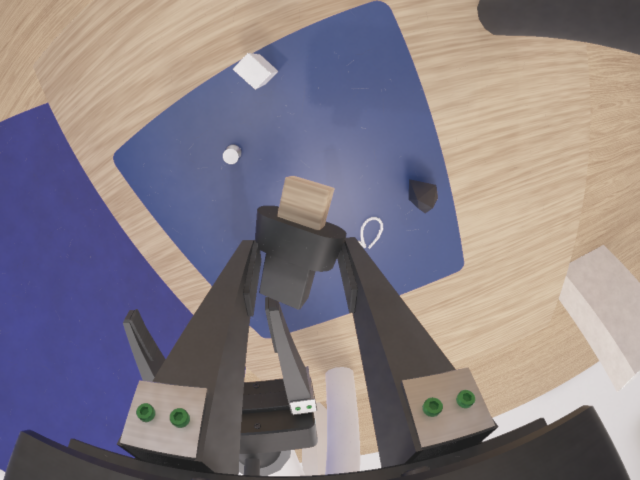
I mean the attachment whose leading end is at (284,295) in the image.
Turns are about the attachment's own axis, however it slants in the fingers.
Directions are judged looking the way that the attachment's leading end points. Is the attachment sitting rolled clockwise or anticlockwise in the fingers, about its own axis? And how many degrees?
Clockwise, 23°
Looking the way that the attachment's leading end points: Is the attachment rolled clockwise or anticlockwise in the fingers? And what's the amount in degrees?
Clockwise, 23°
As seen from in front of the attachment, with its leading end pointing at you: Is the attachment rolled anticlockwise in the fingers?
Yes
